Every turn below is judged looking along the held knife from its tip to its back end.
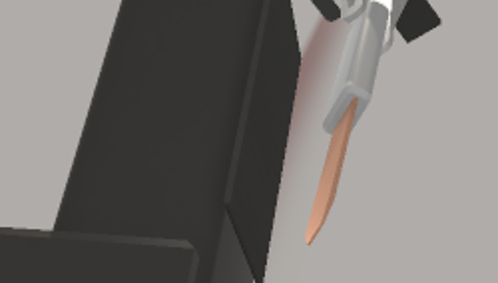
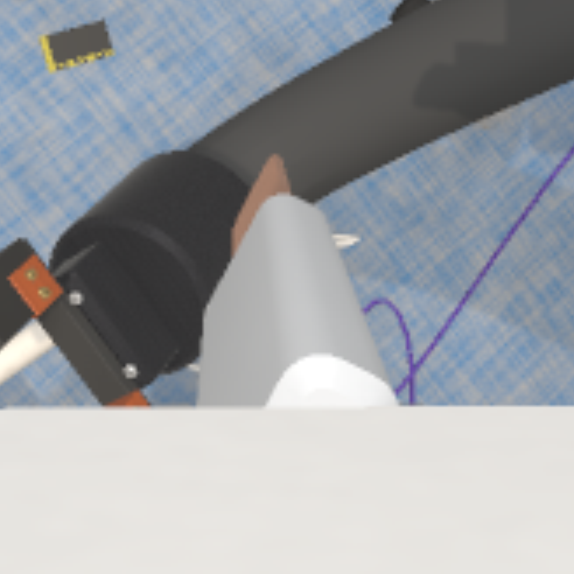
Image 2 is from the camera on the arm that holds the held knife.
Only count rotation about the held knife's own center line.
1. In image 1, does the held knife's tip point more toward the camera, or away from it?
Toward
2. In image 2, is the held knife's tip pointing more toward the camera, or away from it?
Away
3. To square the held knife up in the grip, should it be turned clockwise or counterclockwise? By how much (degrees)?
28° clockwise
